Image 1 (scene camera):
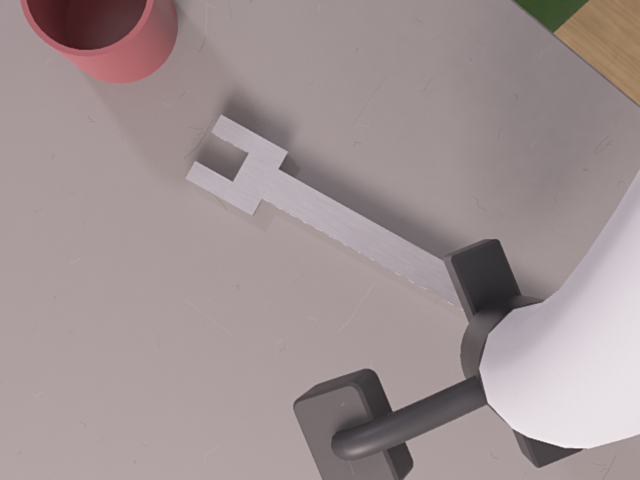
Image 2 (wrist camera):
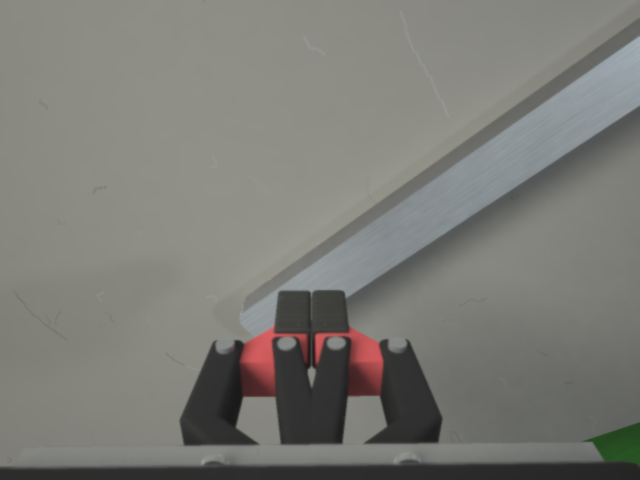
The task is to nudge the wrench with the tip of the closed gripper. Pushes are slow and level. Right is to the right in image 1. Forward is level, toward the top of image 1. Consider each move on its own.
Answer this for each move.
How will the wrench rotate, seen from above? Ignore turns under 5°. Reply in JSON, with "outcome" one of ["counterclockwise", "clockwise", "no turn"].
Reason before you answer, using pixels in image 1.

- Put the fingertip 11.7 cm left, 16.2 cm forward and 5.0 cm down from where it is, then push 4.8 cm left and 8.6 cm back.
Center of mass: [360, 234]
Path: [290, 78] to [215, 211]
Looking along the push, its line passes 8.9 cm right of the center of mass.
Pushing on the right turns it counterclockwise.
Answer: {"outcome": "counterclockwise"}

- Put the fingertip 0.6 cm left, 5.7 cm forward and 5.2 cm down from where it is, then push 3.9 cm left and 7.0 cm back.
Center of mass: [360, 234]
Path: [461, 241] to [401, 348]
Looking along the push, its line passes 5.9 cm left of the center of mass.
Pushing on the left turns it clockwise.
Answer: {"outcome": "clockwise"}
